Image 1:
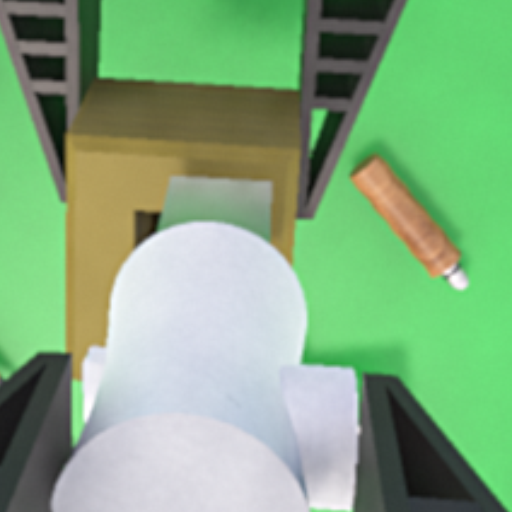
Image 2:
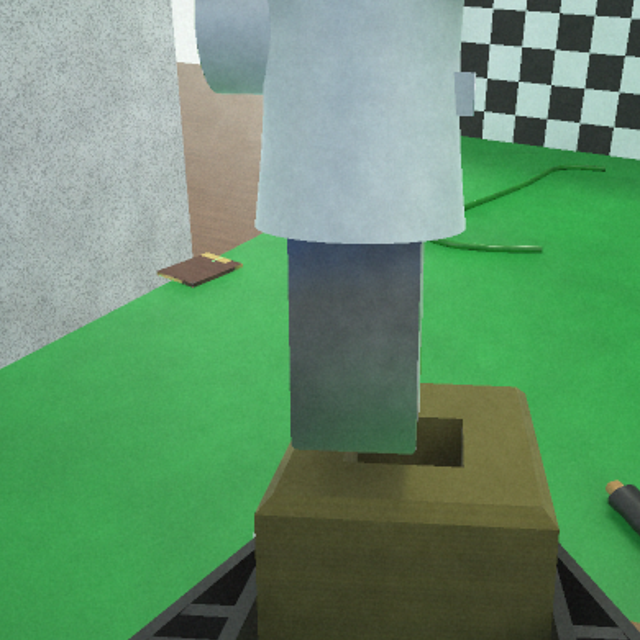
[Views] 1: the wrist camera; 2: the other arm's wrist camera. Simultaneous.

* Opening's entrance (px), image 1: (184, 260)
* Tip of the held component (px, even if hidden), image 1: (219, 222)
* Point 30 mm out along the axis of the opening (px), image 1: (156, 414)
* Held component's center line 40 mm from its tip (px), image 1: (191, 449)
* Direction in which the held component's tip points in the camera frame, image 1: [0.08, -0.28, 0.96]
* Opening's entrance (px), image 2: (406, 438)
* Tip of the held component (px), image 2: (359, 427)
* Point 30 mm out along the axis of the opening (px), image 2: (413, 163)
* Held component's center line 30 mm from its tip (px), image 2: (362, 116)
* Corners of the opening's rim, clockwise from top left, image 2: (357, 414), (462, 418), (464, 467), (342, 461)
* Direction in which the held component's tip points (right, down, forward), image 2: [-0.03, 0.97, 0.25]
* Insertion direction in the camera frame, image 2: [-0.03, 0.97, 0.25]
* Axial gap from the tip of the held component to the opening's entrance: 4.5 mm
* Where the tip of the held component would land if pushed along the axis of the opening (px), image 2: (359, 469)
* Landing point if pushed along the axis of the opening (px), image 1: (222, 205)

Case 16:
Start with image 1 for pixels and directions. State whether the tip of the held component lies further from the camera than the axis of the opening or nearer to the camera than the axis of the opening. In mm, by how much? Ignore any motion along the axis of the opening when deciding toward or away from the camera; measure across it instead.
Nearer, 8.1 mm

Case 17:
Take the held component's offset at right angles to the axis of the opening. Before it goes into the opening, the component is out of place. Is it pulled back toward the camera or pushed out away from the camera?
Pulled back

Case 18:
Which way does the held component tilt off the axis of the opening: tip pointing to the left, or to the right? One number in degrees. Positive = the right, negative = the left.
0

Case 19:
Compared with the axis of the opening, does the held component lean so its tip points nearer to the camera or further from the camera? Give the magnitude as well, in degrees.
0°

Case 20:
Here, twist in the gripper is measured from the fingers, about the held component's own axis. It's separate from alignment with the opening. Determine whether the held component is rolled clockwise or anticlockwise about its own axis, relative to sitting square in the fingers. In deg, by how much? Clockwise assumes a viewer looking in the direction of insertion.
0°

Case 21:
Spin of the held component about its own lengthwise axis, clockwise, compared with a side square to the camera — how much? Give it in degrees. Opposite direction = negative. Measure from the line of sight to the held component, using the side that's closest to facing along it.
-5
